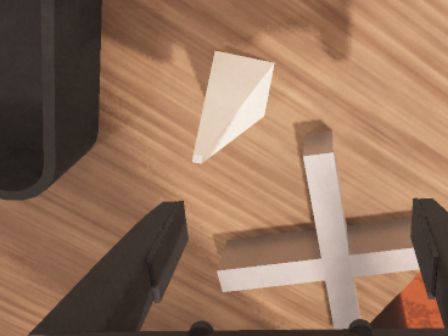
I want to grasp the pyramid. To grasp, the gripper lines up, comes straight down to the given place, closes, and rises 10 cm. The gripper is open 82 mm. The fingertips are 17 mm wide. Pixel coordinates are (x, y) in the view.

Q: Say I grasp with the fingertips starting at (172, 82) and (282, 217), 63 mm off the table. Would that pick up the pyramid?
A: Yes
